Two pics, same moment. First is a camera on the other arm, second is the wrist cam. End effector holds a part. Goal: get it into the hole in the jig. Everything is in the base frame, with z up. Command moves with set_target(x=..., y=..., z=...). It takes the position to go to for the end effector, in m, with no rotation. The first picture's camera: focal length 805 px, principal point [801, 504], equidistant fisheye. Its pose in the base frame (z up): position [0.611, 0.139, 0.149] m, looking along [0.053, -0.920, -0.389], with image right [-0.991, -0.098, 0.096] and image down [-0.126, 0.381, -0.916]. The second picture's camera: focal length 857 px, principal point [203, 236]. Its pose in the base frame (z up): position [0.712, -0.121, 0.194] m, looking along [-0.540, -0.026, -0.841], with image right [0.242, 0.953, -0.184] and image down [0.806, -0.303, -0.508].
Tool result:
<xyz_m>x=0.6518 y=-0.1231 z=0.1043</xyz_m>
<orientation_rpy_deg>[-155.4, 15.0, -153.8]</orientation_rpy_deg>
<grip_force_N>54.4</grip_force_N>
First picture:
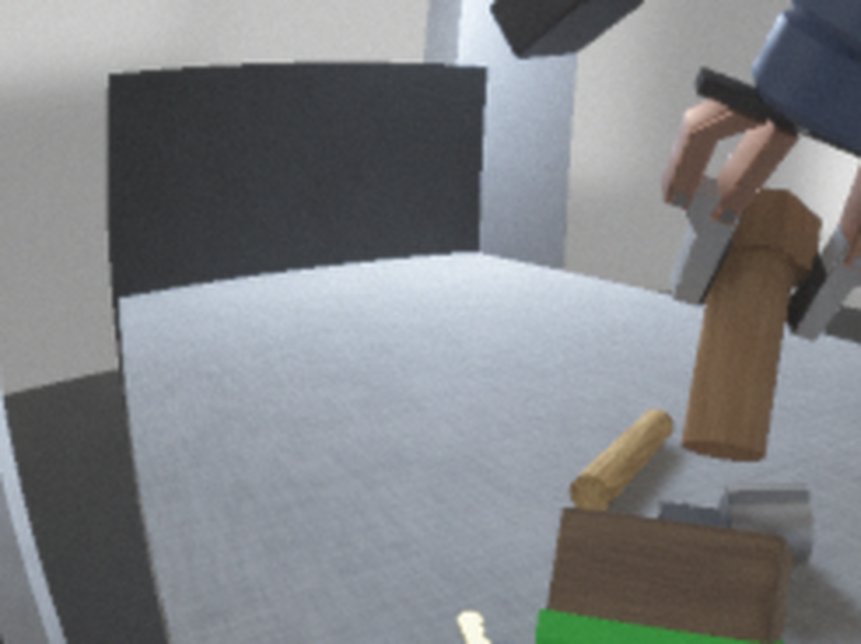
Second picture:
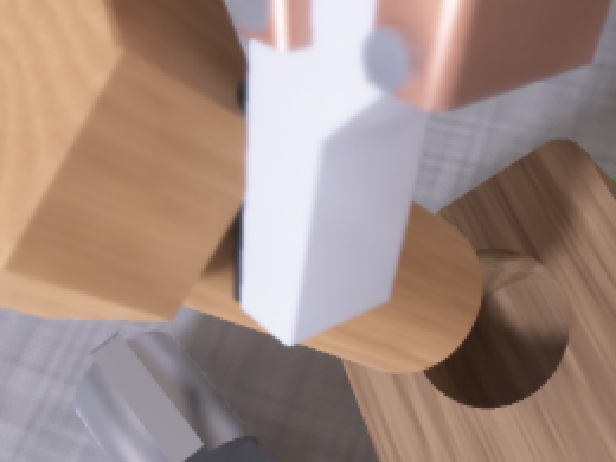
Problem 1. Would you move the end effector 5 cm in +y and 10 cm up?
set_target(x=0.6518, y=-0.0731, z=0.2043)

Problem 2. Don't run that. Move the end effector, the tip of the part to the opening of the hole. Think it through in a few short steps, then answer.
Now at x=0.6518 y=-0.1231 z=0.1043
Move by x=0.0013 y=0.0158 z=-0.0221
x: 0.6518 + 0.0013 = 0.6531
y: -0.1231 + 0.0158 = -0.1073
z: 0.1043 - 0.0221 = 0.0822
So: set_target(x=0.6531, y=-0.1073, z=0.0822)

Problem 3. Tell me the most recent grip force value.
54.4 N
